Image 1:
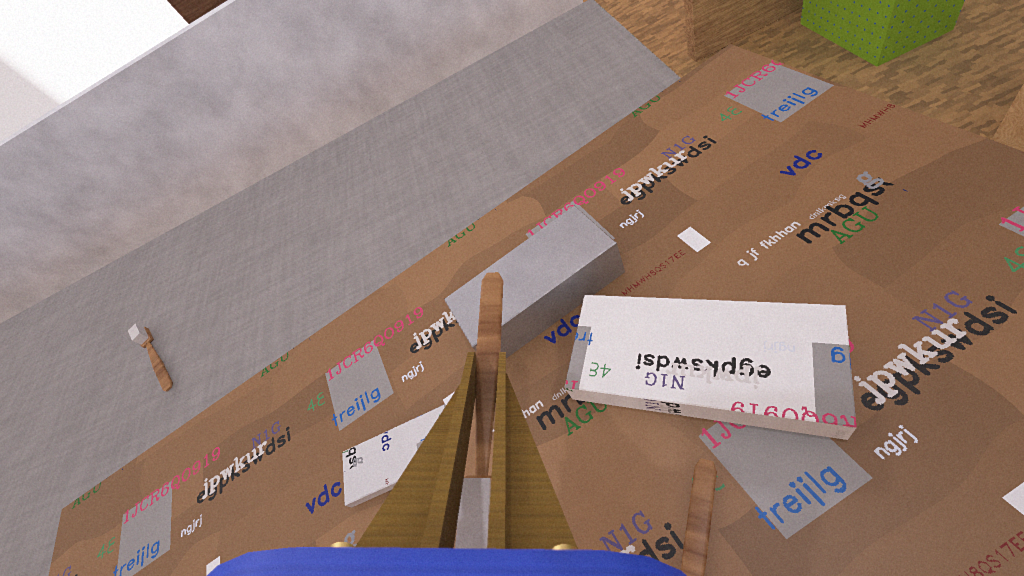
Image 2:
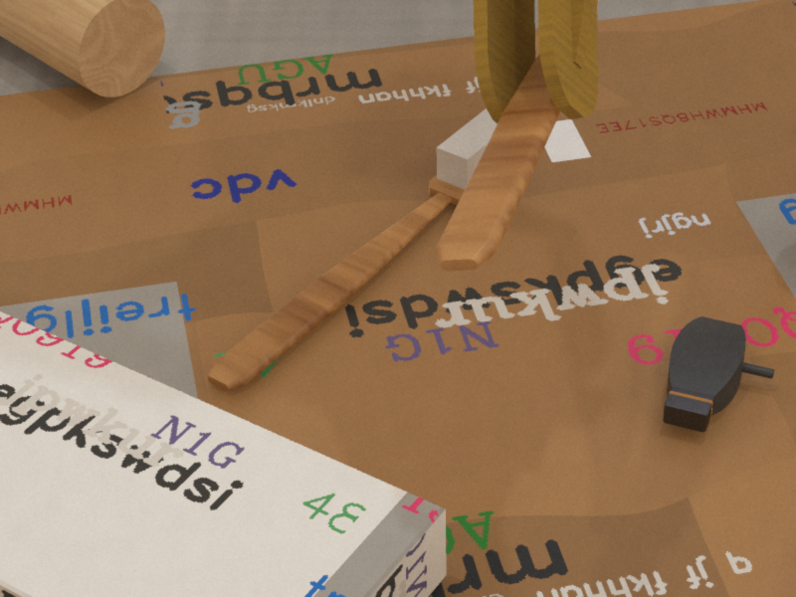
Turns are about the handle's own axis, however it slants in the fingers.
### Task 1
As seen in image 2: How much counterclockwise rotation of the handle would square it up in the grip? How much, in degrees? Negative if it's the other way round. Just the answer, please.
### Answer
6

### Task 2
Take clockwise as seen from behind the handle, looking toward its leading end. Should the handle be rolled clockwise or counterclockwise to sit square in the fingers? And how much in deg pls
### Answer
clockwise, 6°
